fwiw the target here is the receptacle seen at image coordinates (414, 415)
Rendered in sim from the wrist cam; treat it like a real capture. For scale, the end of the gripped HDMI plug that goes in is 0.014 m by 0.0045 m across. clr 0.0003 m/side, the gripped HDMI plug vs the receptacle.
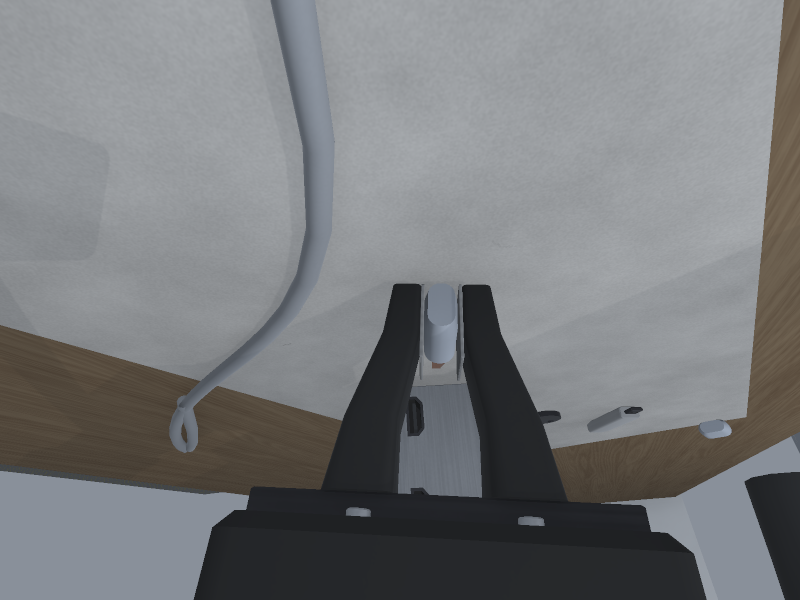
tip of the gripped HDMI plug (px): (438,350)
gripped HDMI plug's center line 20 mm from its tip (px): (440,322)
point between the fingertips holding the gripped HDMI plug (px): (440,299)
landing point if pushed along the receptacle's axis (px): (433,391)
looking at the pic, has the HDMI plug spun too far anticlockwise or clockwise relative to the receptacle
clockwise
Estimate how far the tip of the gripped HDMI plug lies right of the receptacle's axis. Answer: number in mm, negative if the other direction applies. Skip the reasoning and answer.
7.0
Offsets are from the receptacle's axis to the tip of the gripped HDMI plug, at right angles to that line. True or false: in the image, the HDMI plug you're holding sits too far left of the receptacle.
False
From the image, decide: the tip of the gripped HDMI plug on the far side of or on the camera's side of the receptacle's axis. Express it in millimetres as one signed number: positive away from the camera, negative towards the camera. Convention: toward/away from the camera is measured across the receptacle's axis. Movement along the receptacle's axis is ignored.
11.4
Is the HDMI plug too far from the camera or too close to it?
Too far from the camera, by 11.4 mm.
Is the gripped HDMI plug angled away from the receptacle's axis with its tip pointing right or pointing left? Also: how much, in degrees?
2 degrees right
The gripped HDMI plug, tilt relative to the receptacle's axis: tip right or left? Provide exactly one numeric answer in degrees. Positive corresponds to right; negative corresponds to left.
2
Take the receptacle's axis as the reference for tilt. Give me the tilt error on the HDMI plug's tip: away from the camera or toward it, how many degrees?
Toward the camera, 2°
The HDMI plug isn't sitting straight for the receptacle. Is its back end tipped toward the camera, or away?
Away
